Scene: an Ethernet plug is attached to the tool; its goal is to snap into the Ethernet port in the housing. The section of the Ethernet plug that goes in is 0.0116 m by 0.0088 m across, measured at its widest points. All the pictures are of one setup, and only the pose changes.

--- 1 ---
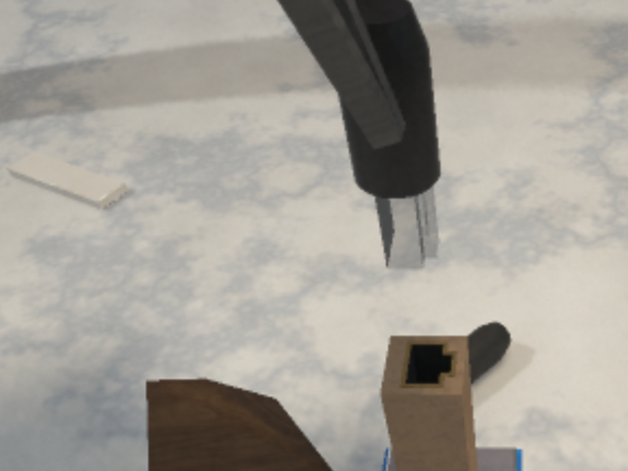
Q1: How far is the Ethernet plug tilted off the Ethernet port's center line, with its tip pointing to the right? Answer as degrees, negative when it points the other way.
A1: 0.0
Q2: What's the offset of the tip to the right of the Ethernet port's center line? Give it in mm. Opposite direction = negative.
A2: 0
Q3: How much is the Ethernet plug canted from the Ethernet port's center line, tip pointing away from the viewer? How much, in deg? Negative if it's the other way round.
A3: 0.0
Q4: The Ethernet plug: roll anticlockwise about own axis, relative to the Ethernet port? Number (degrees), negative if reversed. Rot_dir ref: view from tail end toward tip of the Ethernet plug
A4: 0.0
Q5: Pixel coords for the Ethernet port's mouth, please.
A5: (424, 363)
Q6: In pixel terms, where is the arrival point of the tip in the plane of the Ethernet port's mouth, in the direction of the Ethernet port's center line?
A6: (424, 363)

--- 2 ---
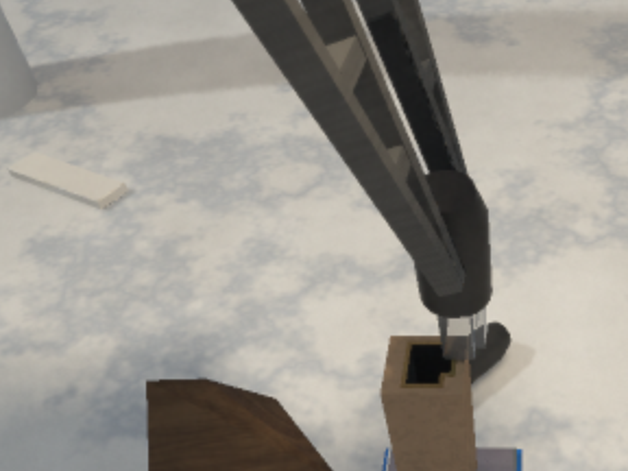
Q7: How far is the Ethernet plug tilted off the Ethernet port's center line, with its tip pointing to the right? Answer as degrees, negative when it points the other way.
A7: 1.3
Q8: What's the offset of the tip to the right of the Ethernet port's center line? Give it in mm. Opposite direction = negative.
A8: 9
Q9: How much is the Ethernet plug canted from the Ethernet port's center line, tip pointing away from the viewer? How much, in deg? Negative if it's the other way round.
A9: 10.4
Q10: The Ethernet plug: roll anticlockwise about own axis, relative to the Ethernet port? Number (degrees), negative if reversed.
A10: -2.5
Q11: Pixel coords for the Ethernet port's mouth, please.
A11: (424, 363)
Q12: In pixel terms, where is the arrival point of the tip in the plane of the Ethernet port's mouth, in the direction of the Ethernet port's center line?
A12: (461, 342)

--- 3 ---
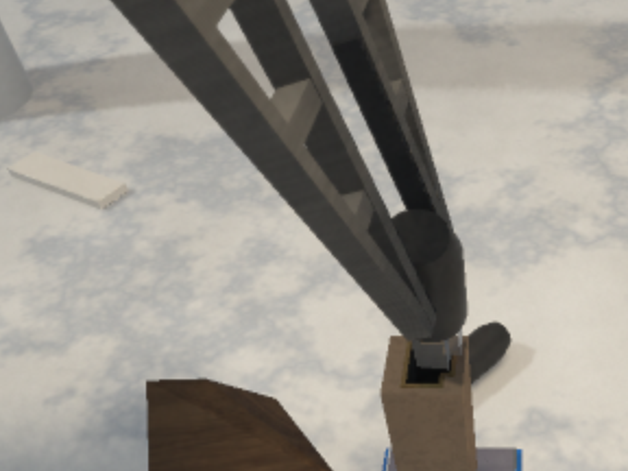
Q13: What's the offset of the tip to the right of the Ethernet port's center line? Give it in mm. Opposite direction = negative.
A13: 3
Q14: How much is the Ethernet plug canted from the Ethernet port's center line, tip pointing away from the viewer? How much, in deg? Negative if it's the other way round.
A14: 22.9
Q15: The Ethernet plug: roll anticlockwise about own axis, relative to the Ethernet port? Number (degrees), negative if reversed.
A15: -3.2
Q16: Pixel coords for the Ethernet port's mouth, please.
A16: (424, 363)
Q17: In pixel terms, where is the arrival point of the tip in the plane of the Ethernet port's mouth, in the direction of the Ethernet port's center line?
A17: (437, 357)

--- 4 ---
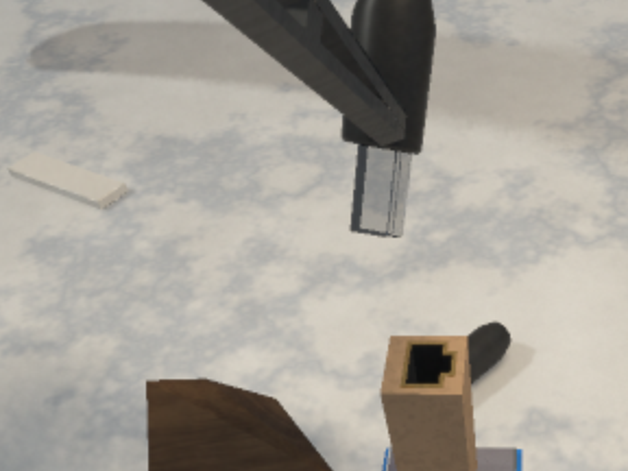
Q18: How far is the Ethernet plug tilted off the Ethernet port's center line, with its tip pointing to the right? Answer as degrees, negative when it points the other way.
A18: -16.2
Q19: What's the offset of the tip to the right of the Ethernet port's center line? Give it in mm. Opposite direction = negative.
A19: -6
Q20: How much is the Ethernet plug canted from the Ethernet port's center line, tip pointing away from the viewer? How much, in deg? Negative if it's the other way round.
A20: -30.1
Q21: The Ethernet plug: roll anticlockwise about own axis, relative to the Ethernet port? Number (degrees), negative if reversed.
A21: 0.0
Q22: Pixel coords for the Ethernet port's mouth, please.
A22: (424, 363)
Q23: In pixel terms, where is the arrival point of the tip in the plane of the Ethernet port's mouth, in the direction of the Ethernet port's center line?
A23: (393, 346)

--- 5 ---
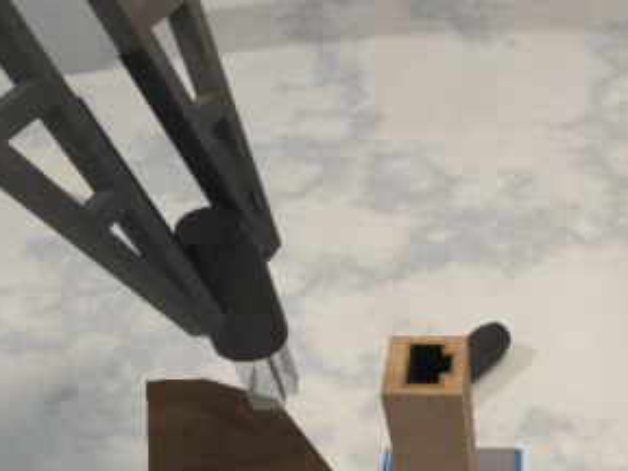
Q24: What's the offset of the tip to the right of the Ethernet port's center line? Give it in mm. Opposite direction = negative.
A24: -33
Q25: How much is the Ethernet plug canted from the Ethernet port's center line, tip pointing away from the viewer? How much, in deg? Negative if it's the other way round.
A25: 2.6
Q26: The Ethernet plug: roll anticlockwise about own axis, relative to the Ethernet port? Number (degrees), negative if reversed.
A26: 6.8
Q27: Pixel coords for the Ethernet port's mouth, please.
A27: (424, 363)
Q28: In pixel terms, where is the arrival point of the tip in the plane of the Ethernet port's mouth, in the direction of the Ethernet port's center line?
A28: (272, 390)

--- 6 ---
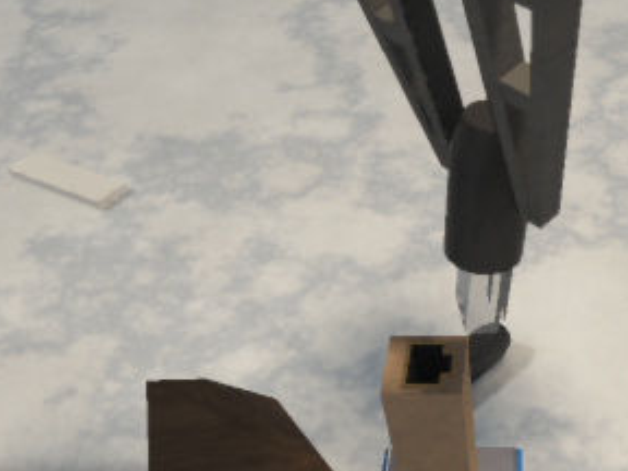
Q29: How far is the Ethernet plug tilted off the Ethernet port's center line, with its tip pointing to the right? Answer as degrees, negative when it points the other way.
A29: -7.4
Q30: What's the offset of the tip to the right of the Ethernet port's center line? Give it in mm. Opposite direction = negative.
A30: 12
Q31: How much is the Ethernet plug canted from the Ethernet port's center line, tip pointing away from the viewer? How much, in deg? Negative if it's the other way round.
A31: 1.2
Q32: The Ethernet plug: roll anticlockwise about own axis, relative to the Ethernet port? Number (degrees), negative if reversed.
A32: 13.9
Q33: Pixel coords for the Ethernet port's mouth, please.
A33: (424, 363)
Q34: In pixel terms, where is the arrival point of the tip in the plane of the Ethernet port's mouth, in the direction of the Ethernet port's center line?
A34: (479, 361)

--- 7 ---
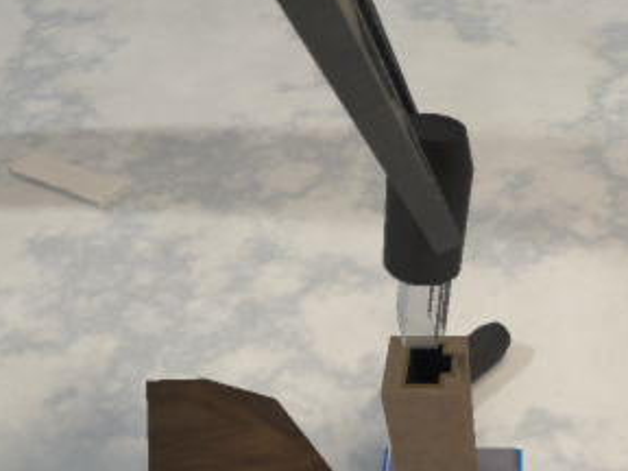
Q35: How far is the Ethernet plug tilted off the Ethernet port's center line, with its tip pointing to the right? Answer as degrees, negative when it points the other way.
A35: -10.8
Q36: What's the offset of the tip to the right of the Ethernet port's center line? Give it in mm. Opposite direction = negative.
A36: -1
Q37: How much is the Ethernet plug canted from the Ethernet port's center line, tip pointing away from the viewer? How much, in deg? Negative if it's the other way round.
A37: -3.5
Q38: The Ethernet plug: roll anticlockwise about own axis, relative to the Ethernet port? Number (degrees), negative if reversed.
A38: 14.2
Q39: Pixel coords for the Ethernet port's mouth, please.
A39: (424, 363)
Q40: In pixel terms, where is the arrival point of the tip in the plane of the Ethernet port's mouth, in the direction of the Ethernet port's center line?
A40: (421, 370)
